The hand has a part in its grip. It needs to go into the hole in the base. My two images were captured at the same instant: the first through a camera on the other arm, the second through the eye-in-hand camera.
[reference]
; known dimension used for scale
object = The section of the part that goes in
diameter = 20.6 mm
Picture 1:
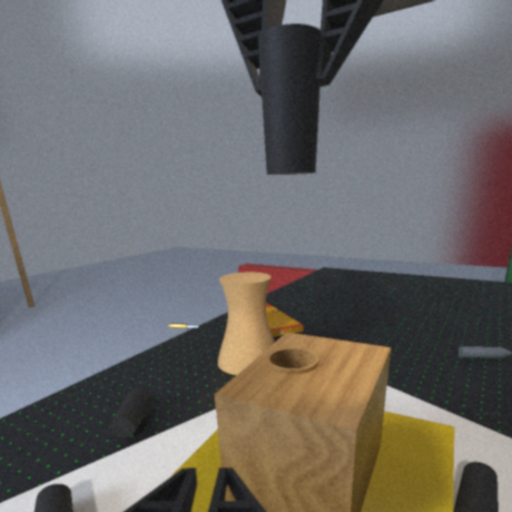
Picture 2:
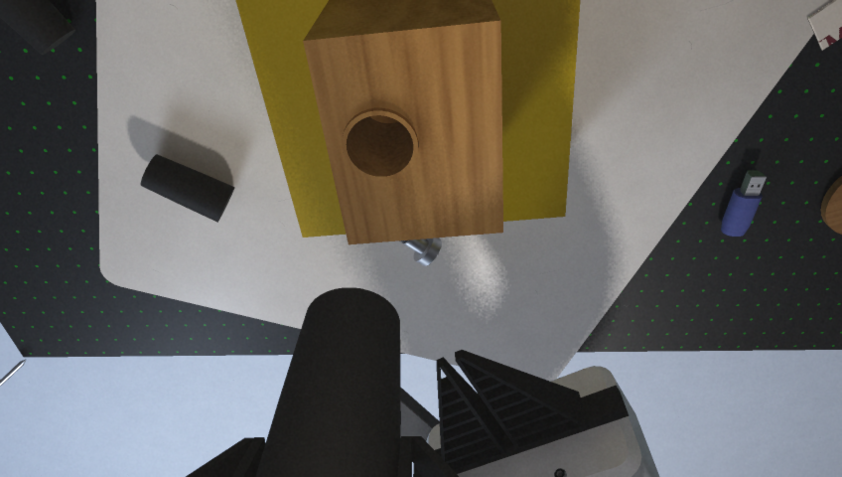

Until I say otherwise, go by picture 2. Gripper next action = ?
It's lined up and straight, so guide it straight in.
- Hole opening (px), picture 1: (292, 358)
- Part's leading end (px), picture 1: (291, 173)
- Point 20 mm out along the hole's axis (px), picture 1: (292, 317)
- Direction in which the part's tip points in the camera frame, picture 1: [0.03, 0.93, 0.37]
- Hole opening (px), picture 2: (379, 147)
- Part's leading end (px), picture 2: (352, 323)
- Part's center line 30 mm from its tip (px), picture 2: (332, 462)
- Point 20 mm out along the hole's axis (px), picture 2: (375, 178)
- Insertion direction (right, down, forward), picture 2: [0.00, -0.59, 0.81]
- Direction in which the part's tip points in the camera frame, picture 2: [0.00, -0.59, 0.81]
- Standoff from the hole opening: 78.3 mm
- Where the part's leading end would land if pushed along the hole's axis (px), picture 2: (379, 147)
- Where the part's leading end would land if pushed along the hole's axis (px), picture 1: (291, 358)
